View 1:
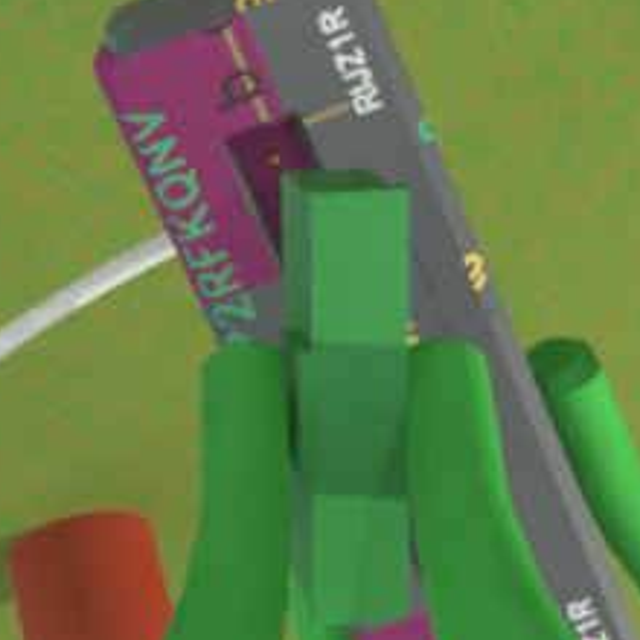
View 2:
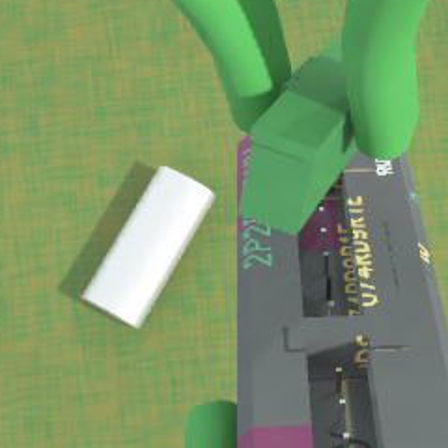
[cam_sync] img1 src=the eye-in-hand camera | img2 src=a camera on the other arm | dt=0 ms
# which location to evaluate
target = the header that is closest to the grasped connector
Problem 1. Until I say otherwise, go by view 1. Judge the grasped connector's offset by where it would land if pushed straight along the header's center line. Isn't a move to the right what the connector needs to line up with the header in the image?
Yes

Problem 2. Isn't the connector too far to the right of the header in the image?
No

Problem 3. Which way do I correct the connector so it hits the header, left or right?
right

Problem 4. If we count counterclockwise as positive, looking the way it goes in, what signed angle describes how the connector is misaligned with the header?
-23°

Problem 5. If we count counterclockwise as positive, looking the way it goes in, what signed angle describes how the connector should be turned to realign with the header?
23°

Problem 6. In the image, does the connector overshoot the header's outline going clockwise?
Yes.

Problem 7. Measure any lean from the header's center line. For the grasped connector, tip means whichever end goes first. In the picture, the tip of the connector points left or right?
left

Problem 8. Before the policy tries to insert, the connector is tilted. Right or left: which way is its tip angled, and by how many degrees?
Left, 11 degrees

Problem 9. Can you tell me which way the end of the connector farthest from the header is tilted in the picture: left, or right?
Right

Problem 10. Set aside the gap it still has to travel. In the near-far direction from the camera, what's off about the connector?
It's too far from the camera.

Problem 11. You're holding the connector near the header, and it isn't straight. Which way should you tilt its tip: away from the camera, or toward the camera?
toward
